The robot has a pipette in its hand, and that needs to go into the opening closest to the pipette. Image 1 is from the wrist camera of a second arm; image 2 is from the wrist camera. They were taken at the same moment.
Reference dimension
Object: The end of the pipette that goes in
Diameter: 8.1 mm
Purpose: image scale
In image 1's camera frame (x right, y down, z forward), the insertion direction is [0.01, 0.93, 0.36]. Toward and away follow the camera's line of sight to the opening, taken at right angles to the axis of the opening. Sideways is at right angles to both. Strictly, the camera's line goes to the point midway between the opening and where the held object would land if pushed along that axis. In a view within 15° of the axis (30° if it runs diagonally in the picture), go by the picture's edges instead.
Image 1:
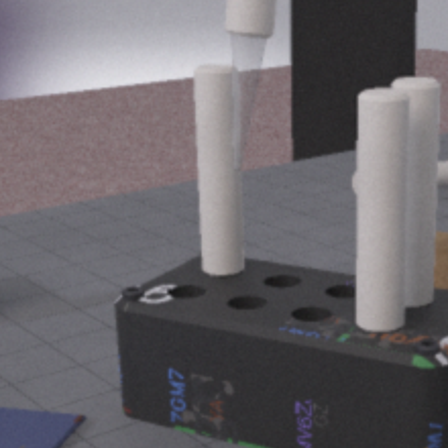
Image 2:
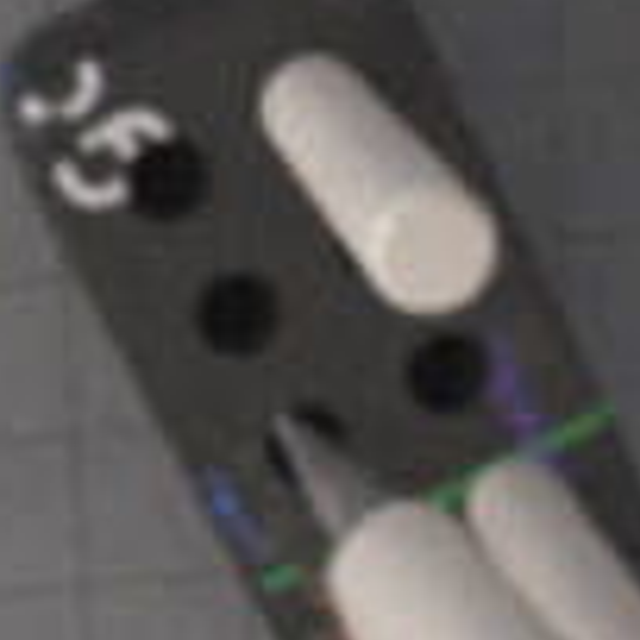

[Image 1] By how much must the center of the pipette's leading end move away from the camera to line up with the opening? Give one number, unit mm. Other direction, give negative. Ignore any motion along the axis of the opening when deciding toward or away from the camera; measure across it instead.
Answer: 0
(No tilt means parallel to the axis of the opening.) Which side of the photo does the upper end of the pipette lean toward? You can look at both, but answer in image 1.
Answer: The right.
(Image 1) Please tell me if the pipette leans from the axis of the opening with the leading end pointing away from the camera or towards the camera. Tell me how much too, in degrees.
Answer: towards, 4°
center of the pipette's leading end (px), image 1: [237, 169]
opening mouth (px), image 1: [247, 302]
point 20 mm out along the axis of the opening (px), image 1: [244, 225]
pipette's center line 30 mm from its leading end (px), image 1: [248, 39]
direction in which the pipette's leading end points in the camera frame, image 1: [-0.10, 0.95, 0.29]
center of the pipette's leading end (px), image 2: [283, 421]
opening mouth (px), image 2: [239, 314]
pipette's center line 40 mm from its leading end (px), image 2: [442, 609]
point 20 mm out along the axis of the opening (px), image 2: [269, 378]
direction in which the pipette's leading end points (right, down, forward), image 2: [-0.19, -0.21, 0.96]
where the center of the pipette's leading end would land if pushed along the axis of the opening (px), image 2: [229, 308]
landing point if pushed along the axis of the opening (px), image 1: [241, 302]
